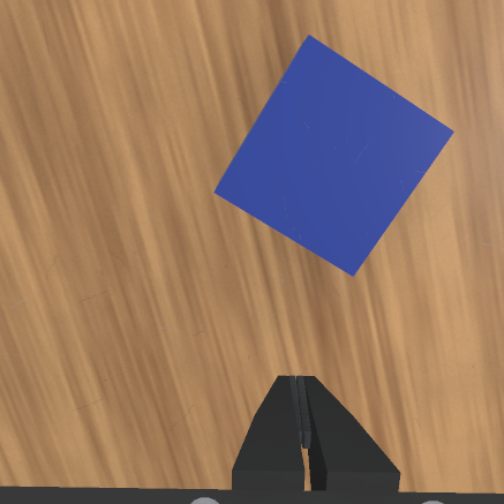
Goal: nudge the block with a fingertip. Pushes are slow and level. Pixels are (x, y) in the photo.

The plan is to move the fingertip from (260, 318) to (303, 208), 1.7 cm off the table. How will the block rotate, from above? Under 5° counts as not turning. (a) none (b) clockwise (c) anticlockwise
a
